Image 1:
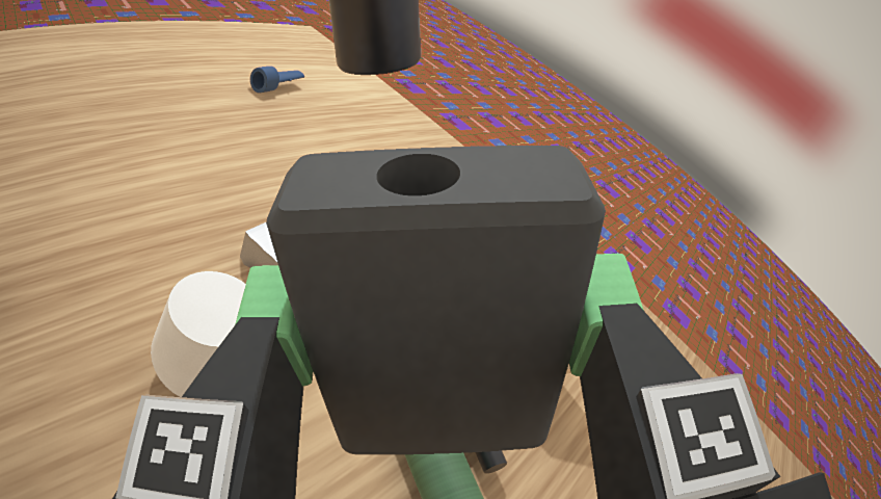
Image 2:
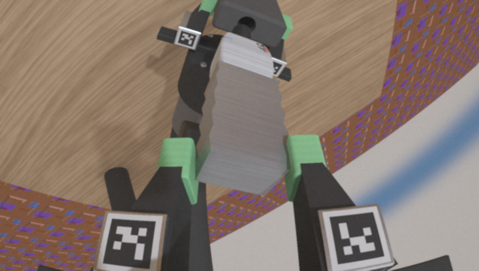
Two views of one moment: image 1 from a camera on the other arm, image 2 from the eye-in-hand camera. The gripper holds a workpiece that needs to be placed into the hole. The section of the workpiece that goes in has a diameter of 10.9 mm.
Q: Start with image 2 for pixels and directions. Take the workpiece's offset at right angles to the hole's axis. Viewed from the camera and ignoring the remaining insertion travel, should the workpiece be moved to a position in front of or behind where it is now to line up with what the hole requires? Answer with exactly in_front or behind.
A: behind
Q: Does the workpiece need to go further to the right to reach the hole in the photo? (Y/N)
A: Y
